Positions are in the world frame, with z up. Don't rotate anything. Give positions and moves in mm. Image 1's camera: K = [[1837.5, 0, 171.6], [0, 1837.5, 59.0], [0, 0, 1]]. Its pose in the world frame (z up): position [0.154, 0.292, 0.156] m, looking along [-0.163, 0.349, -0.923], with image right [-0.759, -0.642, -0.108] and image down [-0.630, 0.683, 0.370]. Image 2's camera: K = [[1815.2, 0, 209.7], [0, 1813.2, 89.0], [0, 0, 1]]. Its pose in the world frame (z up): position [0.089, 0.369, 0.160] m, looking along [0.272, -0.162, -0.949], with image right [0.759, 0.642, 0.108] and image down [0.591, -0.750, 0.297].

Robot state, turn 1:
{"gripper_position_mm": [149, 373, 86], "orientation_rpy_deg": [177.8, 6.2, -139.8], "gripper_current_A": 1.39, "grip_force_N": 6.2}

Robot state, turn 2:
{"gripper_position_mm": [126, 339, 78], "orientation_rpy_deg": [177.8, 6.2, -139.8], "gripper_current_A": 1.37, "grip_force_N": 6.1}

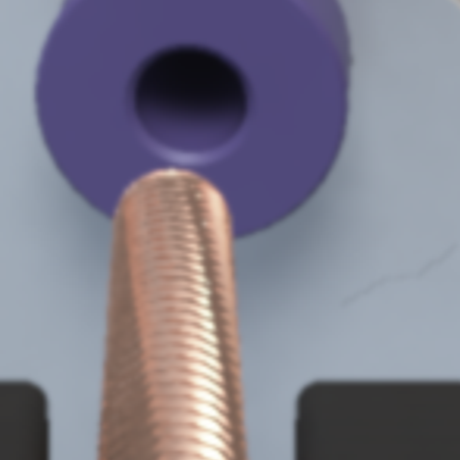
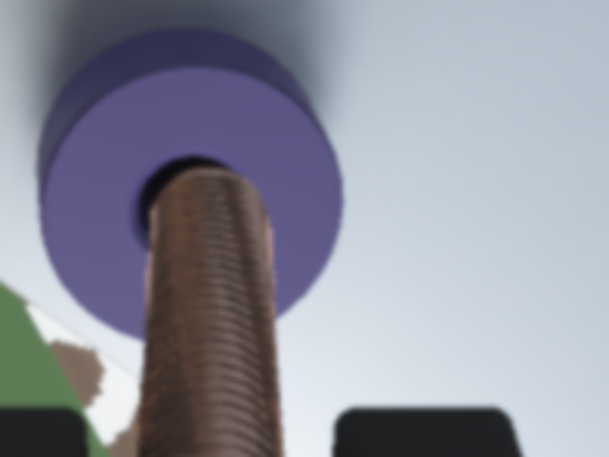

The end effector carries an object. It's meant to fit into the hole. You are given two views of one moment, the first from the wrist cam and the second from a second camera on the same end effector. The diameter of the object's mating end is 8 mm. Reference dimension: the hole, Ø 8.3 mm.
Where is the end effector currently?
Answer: [126, 339, 78]
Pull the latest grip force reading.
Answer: 6.1 N
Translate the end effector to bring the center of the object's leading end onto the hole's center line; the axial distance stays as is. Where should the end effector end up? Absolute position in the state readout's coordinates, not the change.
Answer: [128, 336, 78]
